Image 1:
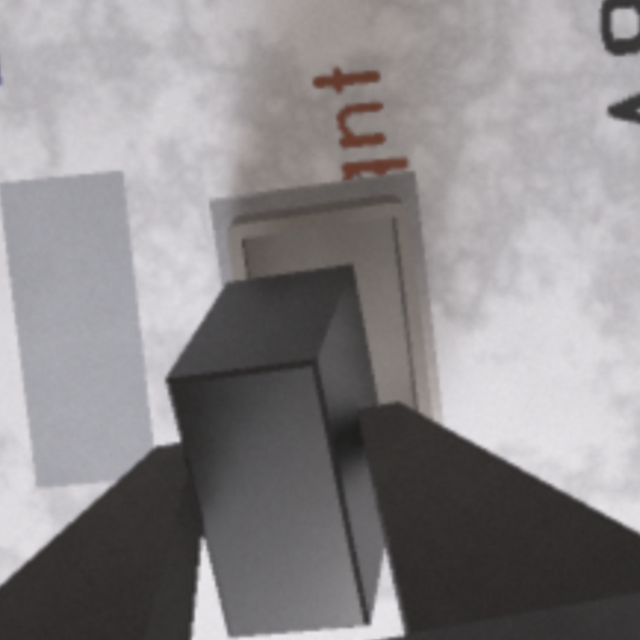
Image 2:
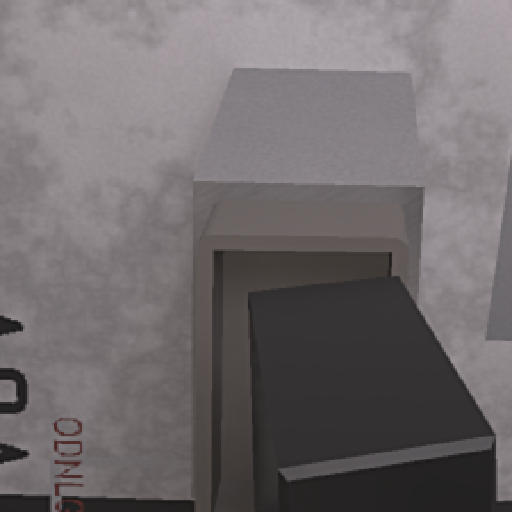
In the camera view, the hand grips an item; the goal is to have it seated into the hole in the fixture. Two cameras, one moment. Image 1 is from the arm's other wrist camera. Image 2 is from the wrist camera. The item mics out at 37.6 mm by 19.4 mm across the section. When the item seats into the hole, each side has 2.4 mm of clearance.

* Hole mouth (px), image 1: (336, 359)
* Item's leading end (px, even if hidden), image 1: (313, 388)
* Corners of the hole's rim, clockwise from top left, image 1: (241, 238), (395, 216), (426, 475), (279, 495)
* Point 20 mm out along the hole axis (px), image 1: (342, 391)
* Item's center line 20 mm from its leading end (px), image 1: (294, 441)
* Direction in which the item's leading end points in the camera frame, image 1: [0.15, -0.40, 0.91]
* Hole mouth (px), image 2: (299, 393)
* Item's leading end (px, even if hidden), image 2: (327, 421)
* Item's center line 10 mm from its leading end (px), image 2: (339, 464)
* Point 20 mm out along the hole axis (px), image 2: (288, 493)
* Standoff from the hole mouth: 8.9 mm
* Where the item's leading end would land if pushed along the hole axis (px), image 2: (329, 381)
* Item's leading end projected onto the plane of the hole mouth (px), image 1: (312, 374)

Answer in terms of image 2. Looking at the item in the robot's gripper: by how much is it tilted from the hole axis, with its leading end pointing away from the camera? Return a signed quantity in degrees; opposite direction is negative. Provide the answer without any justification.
7.0

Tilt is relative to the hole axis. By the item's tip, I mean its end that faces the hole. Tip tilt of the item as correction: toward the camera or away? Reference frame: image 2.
As correction, the tip should be tilted 7.0° toward the camera.

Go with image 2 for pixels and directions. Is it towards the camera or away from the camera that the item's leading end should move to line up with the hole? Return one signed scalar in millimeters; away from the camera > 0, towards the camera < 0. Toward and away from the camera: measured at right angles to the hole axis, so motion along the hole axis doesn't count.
2.0

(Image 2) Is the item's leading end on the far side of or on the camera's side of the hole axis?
Camera's side

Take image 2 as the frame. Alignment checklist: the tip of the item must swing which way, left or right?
right

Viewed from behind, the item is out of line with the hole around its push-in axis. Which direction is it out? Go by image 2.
Counterclockwise

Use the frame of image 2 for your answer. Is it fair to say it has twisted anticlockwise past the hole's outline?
Yes

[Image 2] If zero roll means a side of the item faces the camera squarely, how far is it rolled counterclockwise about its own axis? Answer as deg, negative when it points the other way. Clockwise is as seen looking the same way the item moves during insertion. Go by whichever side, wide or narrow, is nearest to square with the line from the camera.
-13.6

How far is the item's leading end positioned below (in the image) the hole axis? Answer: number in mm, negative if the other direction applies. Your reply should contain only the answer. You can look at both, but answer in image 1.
2.4

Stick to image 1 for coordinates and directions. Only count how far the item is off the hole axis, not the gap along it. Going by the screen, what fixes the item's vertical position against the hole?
Bring it higher
